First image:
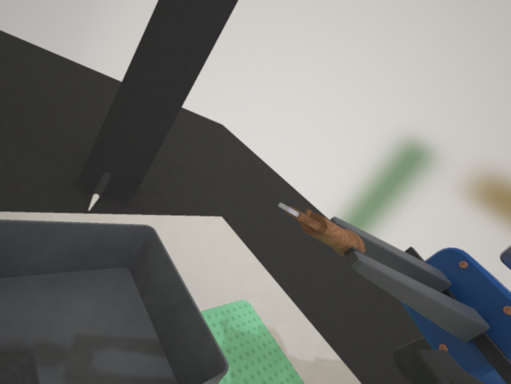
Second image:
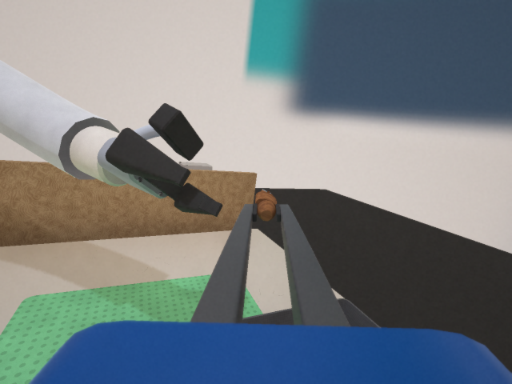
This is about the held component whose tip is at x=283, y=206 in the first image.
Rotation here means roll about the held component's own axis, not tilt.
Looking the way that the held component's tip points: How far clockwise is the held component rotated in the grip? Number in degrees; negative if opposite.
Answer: 25
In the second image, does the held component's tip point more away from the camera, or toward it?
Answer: Away
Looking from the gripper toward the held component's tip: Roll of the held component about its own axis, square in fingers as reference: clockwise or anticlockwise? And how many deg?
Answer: Clockwise, 25°
